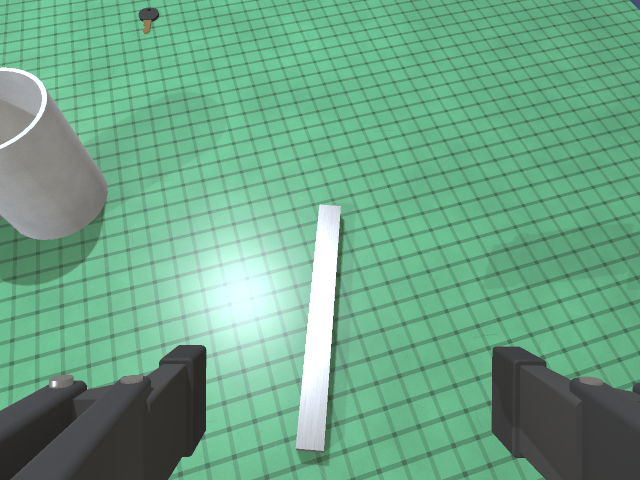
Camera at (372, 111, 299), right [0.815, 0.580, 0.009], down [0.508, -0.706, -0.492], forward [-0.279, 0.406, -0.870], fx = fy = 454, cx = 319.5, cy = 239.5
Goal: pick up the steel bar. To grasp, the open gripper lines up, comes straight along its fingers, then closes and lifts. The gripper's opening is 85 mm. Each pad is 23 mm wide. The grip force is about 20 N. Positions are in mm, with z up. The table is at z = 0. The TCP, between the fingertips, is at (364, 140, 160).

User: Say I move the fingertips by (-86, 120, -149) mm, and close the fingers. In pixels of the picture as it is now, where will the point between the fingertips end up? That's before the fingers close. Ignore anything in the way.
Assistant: (328, 226)

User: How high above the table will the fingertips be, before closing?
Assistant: 11 mm

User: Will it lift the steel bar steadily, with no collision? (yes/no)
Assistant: yes

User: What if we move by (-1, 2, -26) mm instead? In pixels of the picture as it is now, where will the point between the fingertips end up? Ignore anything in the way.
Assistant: (344, 399)

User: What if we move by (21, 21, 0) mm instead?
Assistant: (445, 372)

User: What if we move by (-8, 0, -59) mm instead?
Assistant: (323, 406)

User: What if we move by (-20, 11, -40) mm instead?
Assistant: (315, 355)
